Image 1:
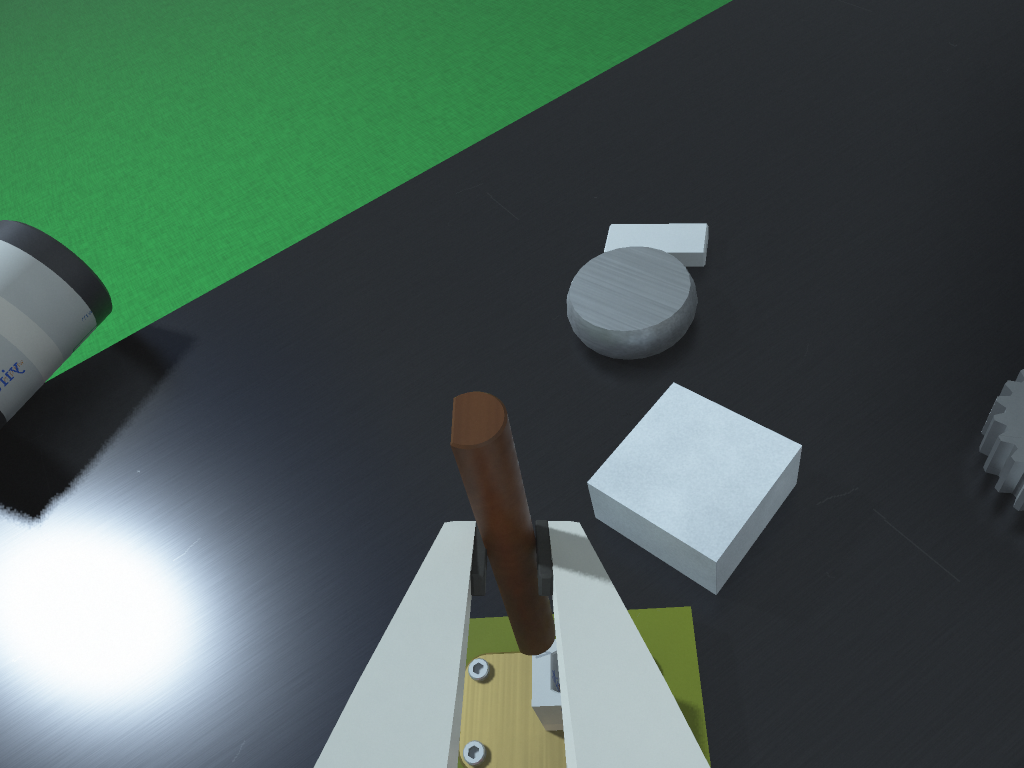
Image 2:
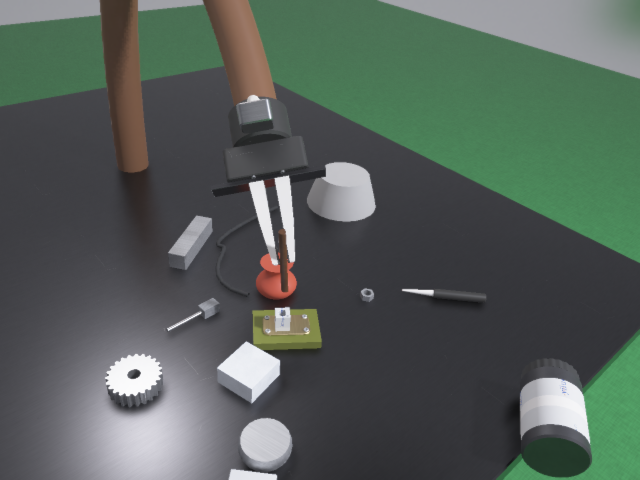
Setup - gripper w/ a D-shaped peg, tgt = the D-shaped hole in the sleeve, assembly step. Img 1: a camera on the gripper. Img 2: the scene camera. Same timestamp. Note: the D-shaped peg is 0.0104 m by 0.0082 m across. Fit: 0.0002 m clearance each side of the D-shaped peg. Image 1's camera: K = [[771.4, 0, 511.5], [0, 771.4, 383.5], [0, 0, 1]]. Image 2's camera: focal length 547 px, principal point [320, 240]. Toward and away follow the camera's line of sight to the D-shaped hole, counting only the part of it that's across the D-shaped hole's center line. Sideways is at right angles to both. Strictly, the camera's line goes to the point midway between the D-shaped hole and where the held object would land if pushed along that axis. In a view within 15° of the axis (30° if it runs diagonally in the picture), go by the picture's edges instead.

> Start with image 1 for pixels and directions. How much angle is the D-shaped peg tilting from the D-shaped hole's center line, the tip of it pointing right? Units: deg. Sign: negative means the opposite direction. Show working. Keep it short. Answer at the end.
Tip at [533, 633]
50 mm back along its center line: [502, 525]
If it were straight, that would be at [482, 527]
The difference has a component of 18.5 px right
At about 5.67 px/mm, that's 18.5 / 5.67 = 3.3 mm
Its back end leans asin(3.3 / 50) = 4° that way, so its tip points left
=> -4

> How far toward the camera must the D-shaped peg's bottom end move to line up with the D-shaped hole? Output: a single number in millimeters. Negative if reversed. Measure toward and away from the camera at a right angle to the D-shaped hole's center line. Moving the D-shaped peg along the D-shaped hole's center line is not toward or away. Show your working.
Image 1: tip at [533, 633], D-shaped hole at [564, 671]
Image 2: tip at [285, 289], D-shaped hole at [282, 312]
Let g be the gap along the axis, d the offset away from image 1's camera, and s the offset to the right in image 1
s ≈ -3.1 mm
In image 1 it looks 10.1 mm out along the axis: 0.35 g + 0.94 d + 0.02 s = 10.1
In image 2 it looks 26.2 mm out along the axis: 0.73 g - 0.59 d - 0.33 s = 26.2
Solving: g = 33.2 mm, d = -1.6 mm
=> -1.6

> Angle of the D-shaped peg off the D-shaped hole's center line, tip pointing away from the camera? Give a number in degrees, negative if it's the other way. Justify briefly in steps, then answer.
If it were straight, the D-shaped peg would be seen about 24° from end-on
It's seen about 22° from end-on
Its back end leans 24 - 22 = 2° toward the camera, so its tip points away from the camera
=> 2

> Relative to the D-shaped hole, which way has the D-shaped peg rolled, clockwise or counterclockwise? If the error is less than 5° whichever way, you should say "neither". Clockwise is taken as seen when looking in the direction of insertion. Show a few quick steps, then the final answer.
Across its tip, its midline runs from [517, 634] to [549, 632]
Matched to the D-shaped hole, that would run from [517, 633] to [549, 633]
So it's rolled about 1° counterclockwise
=> neither
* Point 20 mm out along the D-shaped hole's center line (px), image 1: [552, 642]
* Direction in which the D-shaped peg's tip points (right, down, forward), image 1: [0.13, 0.63, 0.77]
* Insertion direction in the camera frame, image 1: [0.20, 0.62, 0.76]
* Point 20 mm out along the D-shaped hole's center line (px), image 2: [283, 300]
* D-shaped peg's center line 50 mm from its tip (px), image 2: [284, 255]
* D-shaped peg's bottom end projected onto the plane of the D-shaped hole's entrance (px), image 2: [284, 311]
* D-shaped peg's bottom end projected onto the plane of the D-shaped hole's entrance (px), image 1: [556, 681]

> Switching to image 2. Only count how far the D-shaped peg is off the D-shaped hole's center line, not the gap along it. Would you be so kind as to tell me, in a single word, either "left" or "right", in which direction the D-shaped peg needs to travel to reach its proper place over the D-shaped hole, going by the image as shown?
left

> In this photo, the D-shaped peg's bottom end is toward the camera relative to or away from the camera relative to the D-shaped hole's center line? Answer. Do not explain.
Away

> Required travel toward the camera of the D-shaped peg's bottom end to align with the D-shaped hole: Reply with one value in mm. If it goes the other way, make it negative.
2.8

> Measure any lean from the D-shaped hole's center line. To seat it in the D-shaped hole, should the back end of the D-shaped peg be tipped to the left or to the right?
right

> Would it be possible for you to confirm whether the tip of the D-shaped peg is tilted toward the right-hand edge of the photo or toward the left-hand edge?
It is tilted toward the right-hand edge.
